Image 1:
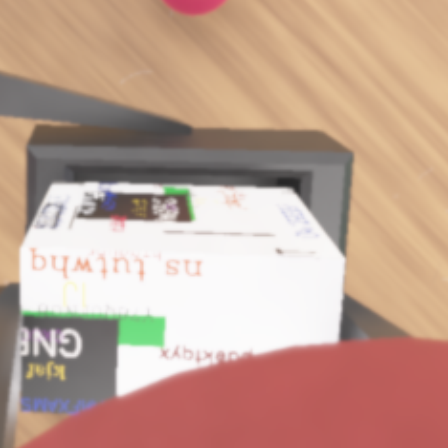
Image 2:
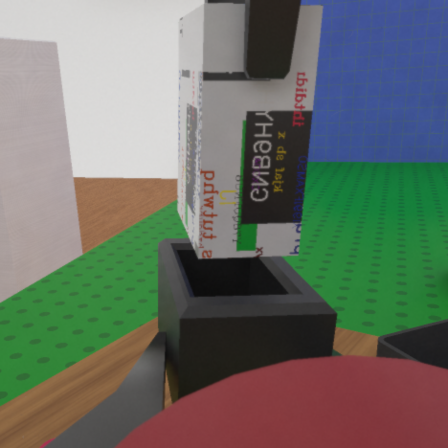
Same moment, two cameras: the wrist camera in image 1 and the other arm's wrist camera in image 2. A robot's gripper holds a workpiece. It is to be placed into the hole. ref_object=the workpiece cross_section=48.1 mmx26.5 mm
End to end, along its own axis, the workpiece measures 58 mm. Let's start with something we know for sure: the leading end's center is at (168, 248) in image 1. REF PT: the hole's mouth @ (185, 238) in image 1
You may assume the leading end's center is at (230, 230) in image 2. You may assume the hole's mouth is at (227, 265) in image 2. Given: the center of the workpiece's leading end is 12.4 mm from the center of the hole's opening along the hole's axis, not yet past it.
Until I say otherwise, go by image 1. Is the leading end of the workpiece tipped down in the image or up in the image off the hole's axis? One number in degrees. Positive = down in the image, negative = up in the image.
1
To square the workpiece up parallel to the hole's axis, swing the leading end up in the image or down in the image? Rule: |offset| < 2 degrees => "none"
none
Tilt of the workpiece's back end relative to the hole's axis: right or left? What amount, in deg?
Left, 2 degrees
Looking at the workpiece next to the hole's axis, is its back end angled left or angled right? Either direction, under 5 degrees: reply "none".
none
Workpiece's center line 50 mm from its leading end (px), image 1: (176, 321)
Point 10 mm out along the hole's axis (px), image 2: (229, 234)
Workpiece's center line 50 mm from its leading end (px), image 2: (238, 48)
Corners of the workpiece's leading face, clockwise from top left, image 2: (177, 211), (254, 209), (298, 255), (198, 258)
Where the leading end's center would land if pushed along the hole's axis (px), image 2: (228, 269)
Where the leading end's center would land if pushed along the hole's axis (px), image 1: (165, 234)
